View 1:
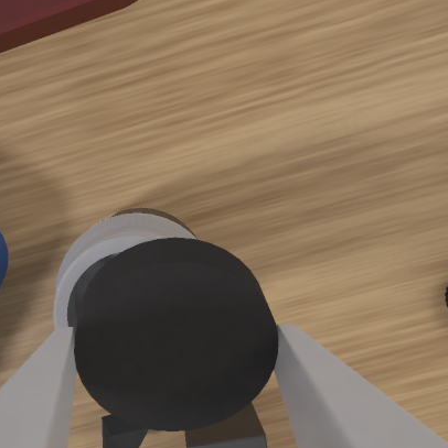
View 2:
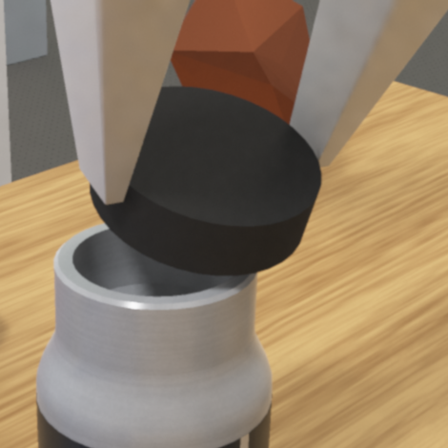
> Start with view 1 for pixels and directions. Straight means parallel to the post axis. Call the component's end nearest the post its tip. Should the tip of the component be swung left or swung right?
It should be swung right.
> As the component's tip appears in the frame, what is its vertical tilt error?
Tip tilted up
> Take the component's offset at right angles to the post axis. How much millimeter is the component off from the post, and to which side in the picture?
10.8 mm to the right
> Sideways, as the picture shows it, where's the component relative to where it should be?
Too far right
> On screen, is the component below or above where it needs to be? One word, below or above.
above
